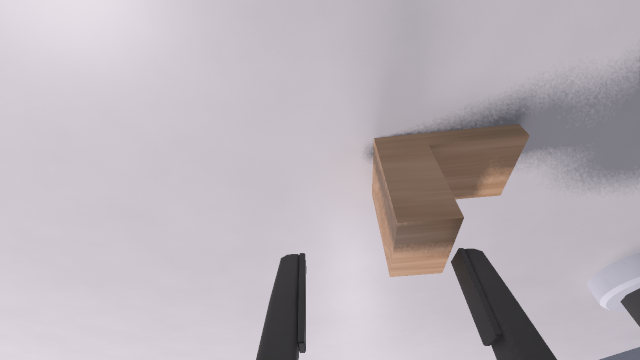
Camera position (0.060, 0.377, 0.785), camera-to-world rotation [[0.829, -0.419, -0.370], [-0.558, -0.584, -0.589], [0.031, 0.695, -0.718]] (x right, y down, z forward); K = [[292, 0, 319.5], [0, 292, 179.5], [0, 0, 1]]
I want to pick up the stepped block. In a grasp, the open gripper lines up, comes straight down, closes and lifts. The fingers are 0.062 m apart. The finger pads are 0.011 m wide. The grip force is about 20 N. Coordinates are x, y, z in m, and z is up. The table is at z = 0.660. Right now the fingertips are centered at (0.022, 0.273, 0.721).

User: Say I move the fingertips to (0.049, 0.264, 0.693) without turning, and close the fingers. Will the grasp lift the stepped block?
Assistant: Yes

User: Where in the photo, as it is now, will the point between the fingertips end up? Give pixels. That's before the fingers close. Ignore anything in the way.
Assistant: (429, 193)
